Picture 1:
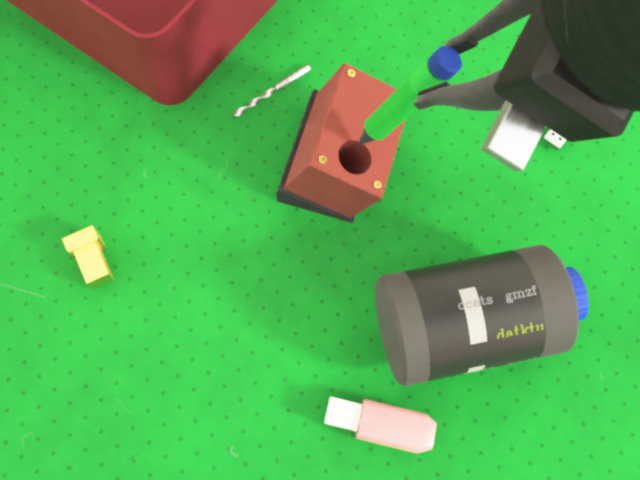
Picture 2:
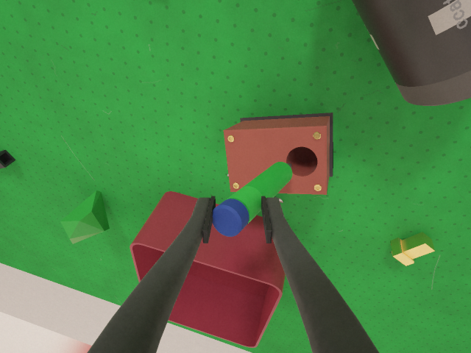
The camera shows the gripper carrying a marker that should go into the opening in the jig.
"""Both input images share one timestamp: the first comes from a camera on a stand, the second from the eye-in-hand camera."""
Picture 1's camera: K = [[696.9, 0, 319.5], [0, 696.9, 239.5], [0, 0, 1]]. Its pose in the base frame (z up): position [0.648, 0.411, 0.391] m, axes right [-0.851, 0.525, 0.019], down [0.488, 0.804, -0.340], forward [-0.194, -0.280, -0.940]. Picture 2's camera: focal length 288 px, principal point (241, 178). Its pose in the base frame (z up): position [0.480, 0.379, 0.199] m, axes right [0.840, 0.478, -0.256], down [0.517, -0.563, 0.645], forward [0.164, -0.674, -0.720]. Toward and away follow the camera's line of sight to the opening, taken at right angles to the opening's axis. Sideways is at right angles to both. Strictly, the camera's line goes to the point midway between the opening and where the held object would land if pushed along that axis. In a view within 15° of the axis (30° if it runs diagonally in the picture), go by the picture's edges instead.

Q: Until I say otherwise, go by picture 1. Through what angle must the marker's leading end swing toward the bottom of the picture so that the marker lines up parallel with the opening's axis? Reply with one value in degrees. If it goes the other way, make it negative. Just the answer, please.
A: -2
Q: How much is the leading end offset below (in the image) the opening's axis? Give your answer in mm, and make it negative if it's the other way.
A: -4.1
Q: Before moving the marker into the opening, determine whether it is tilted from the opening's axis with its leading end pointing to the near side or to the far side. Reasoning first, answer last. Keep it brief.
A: Leading end at (358, 144)
50 mm back along its center line: (407, 98)
If it were straight, that would be at (402, 108)
The difference has a component of 10.9 px to the far side
At about 1.7 px/mm, that's 10.9 / 1.7 = 6.4 mm
Its tail end leans asin(6.4 / 50) = 7° that way, so its leading end points to the near side
Answer: Near side
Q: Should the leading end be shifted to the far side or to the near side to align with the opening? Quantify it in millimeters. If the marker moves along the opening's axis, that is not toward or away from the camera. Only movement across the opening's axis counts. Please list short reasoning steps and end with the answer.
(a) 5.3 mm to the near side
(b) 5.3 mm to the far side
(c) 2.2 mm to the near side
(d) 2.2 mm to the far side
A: Picture 1: leading end at (358, 144), opening at (355, 157)
Picture 2: leading end at (290, 164), opening at (301, 161)
Let g be the gap along the axis, d the offset away from picture 1's camera, and s the offset downward in picture 1
s ≈ -4.1 mm
In picture 1 it looks 5.9 mm out along the axis: 0.52 g + 0.86 d + 0.01 s = 5.9
In picture 2 it looks -5.6 mm across the axis (right is positive): -1.0 d + 0.08 s = -5.6
Solving: g = 2.7 mm, d = 5.3 mm
Answer: a
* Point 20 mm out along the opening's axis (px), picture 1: (370, 144)
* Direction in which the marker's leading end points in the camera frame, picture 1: [-0.42, 0.33, 0.85]
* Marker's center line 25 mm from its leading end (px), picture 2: (277, 175)
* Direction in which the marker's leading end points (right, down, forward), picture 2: [0.44, -0.30, 0.85]
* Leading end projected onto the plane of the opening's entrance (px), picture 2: (291, 163)
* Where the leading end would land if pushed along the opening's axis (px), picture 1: (356, 146)
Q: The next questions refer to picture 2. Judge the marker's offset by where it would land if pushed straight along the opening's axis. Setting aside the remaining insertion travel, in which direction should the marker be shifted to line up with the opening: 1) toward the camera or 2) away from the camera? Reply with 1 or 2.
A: 1
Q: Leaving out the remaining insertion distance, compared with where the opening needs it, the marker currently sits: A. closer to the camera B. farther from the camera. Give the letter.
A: B
